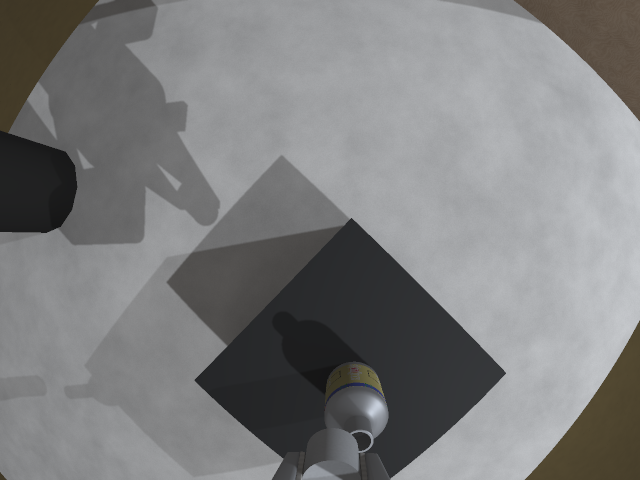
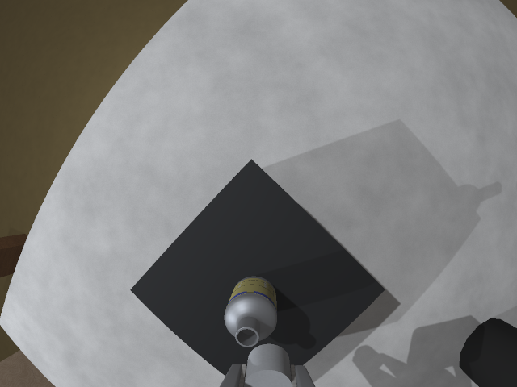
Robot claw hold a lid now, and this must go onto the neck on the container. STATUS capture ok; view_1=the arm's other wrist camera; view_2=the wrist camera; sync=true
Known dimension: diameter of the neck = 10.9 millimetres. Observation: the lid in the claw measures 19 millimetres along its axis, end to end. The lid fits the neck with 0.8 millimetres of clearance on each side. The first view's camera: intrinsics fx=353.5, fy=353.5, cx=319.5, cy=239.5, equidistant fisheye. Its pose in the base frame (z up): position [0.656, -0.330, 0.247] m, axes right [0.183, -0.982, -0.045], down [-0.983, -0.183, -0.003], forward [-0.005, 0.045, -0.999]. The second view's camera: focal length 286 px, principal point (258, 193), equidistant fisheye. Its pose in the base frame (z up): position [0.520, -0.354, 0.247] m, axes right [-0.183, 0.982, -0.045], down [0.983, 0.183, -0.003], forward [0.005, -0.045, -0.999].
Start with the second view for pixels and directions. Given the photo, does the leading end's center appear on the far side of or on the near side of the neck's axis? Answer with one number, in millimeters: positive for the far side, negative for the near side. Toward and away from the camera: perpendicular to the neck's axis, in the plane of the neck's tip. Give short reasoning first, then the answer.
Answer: The second view: leading end at (268, 360), neck at (247, 337)
The first view: leading end at (332, 448), neck at (359, 441)
Let g be the gap along the axis, d the offset away from the second view's camera, and s the offset to the right in the second view
s ≈ 10.2 mm
In the second view it looks 8.5 mm out along the axis: 0.49 g + 0.87 d - 0.07 s = 8.5
In the first view it looks 1.4 mm out along the axis: 0.54 g - 0.82 d - 0.17 s = 1.4
Solving: g = 11.8 mm, d = 3.9 mm
=> +3.9

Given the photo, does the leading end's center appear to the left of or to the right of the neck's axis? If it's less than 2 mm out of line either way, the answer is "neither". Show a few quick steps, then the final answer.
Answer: Leading end at (268, 360), neck at (247, 337)
Gap along the axis ≈ 11.9 mm
Pushed straight on, it lands at (268, 346)
Its miss has a component of 22.5 px right
Scale that way ≈ 2.22 px/mm
Offset = 22.5 / 2.22 = 10.1 mm
=> Right
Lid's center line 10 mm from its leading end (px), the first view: (332, 465)
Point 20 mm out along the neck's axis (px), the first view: (362, 472)
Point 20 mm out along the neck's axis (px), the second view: (243, 361)
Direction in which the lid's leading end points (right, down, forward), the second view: [0.04, 0.00, 1.00]
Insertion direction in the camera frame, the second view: [0.04, 0.00, 1.00]
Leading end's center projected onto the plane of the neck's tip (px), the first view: (332, 431)

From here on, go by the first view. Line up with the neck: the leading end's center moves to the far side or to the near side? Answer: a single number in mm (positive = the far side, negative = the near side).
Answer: +5.4

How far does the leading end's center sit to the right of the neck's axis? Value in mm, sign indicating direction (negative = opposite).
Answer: -9.5
